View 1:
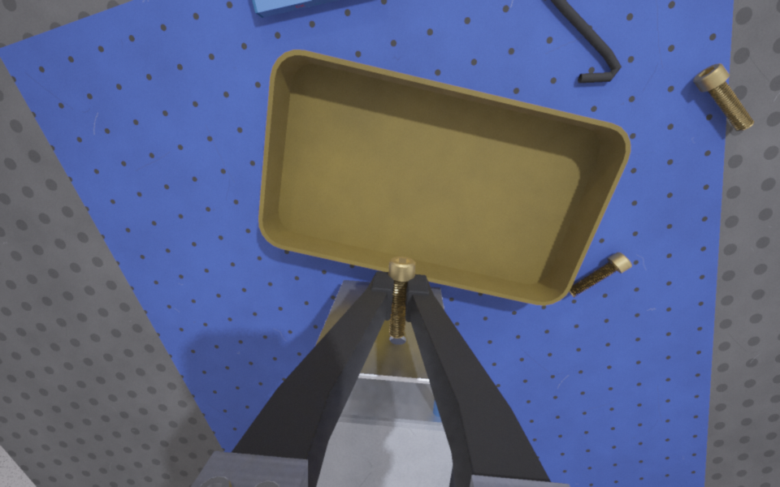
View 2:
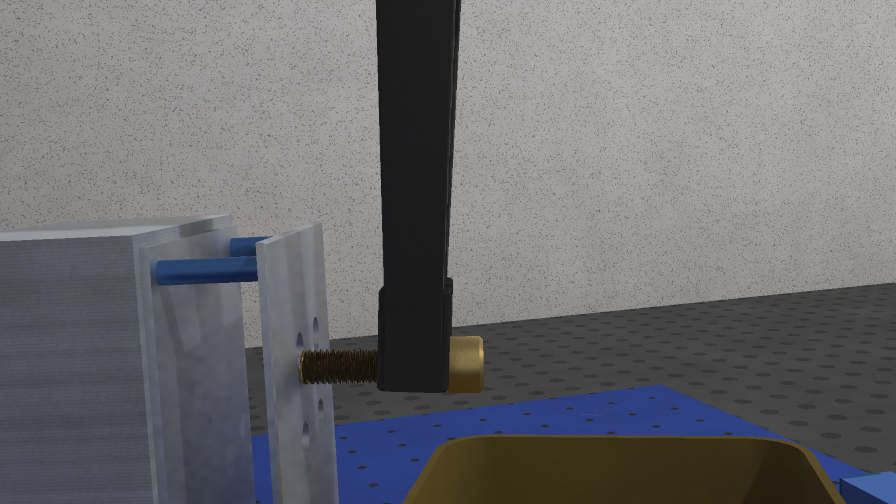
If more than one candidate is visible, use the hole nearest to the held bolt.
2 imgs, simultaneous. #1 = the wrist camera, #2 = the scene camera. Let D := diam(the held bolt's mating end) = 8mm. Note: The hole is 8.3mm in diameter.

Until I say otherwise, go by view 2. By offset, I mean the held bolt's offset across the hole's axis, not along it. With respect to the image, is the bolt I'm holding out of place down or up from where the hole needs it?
down
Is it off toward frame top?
No
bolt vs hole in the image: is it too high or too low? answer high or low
low
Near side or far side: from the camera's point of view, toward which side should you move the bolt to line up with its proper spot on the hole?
Near side
